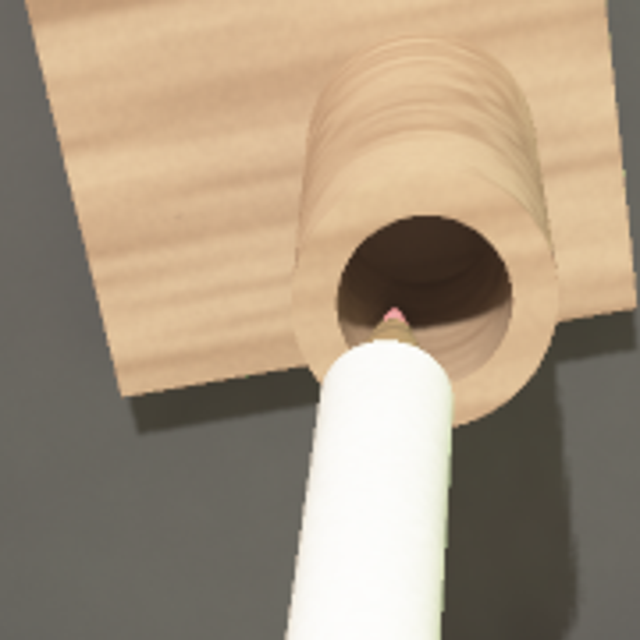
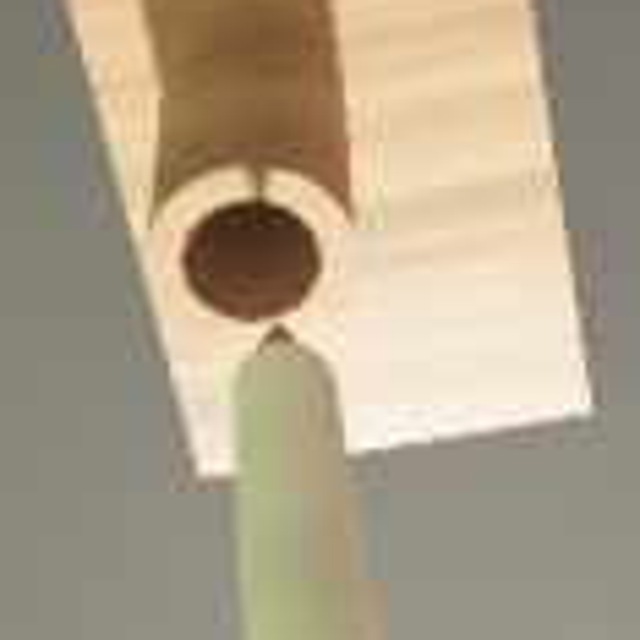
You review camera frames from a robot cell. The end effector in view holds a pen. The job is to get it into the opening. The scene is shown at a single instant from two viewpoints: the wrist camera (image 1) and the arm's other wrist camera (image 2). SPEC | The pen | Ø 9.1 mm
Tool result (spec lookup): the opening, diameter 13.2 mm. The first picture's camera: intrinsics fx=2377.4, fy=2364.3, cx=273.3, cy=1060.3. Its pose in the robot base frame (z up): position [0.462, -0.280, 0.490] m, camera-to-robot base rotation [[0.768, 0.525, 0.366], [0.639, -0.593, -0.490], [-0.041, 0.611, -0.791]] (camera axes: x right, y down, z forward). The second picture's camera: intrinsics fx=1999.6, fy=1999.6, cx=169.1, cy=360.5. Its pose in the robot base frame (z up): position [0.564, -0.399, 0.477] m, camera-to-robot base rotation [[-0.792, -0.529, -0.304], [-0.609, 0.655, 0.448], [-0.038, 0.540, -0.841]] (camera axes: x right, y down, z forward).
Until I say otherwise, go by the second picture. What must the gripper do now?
Tilt the pen's tail end 2 deg left and 6 deg farther from the camera, pivoting on its leading end. Shift the pen 0.0023 m left and 0.0020 m closer to the camera. Then guide it straight in.
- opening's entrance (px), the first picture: (424, 303)
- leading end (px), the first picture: (395, 315)
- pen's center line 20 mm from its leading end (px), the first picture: (381, 456)
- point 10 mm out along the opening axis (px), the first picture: (425, 353)
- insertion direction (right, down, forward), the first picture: [0.04, -0.61, 0.79]
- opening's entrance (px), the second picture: (251, 261)
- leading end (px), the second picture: (276, 324)
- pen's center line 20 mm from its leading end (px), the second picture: (288, 428)
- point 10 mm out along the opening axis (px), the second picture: (251, 317)
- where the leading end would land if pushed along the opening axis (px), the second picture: (275, 280)
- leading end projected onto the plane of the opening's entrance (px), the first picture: (395, 276)
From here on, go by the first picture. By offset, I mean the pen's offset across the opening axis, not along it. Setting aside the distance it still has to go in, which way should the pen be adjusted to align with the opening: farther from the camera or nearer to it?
Farther
